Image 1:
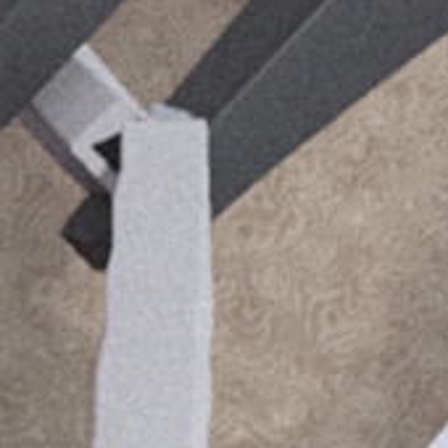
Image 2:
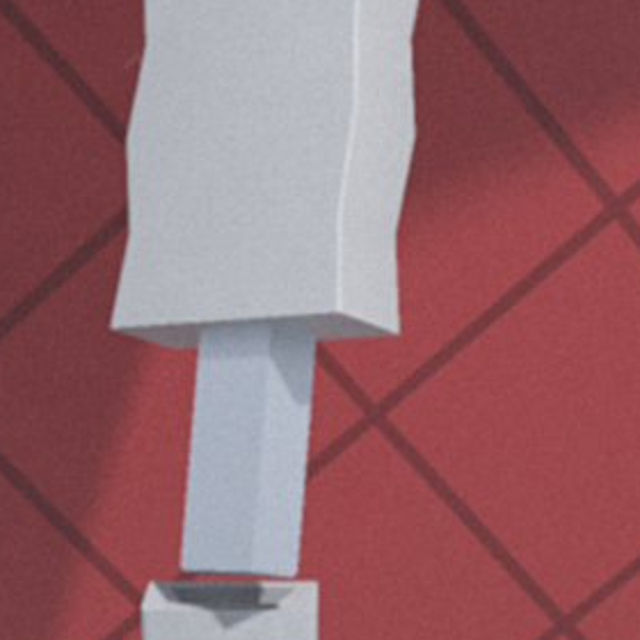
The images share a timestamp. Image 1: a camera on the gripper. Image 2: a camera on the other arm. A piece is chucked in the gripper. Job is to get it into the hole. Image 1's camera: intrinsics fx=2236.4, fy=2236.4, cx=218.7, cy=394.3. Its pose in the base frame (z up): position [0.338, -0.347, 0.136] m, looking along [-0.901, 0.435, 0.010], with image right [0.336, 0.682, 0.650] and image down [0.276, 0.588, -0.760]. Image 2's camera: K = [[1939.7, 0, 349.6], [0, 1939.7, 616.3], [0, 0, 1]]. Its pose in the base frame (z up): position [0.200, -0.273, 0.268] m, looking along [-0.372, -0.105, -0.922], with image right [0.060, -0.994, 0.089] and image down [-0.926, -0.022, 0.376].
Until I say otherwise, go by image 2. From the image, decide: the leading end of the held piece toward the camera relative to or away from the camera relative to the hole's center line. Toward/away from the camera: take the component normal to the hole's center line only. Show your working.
Image 2: leading end at x=231, y=573, hole at x=231, y=595
Image 1: leading end at x=173, y=142, hole at x=135, y=165
Let g be the gap along the axis, d the offset away from image 2's camera, and s the offset to the right in image 2
s ≈ 0.0 mm
In image 2 it looks 1.4 mm out along the axis: 0.95 g + 0.3 d = 1.4
In image 1 it looks -3.7 mm across the axis (down is positive): 1.0 d - 0.02 s = -3.7
Solving: g = 2.6 mm, d = -3.7 mm
Answer: Toward
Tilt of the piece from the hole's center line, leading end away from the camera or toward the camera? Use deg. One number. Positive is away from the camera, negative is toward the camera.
-21
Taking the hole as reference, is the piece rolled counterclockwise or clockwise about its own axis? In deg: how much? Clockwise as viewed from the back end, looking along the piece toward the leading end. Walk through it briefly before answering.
Across its leading end, its midline runs from x=184, y=572 to x=279, y=574
Matched to the hole, that would run from x=170, y=568 to x=292, y=578
So it's rolled about 36° clockwise
Answer: Clockwise, 36 degrees
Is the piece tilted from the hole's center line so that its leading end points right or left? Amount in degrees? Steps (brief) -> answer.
Leading end at x=231, y=573
30 mm back along its center line: x=269, y=110
If it were straight, that would be at x=221, y=85
The difference has a component of 49.8 px right
At about 16.23 px/mm, that's 49.8 / 16.23 = 3.1 mm
Its back end leans asin(3.1 / 30) = 6° that way, so its leading end points left
Answer: Left, 6 degrees
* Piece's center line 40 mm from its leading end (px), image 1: x=158, y=385
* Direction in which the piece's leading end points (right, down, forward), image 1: [0.01, -0.53, 0.85]
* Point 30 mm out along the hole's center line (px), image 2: x=221, y=126
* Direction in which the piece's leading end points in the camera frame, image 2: [-0.08, 1.00, -0.05]
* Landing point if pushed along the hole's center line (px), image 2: x=232, y=612
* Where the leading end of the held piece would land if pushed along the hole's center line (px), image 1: x=164, y=134
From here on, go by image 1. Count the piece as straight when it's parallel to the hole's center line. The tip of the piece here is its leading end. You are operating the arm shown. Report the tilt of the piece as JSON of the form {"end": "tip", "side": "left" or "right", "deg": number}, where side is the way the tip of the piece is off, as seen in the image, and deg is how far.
{"end": "tip", "side": "right", "deg": 19}
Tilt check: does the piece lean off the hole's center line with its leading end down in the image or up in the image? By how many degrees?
Up, 10 degrees
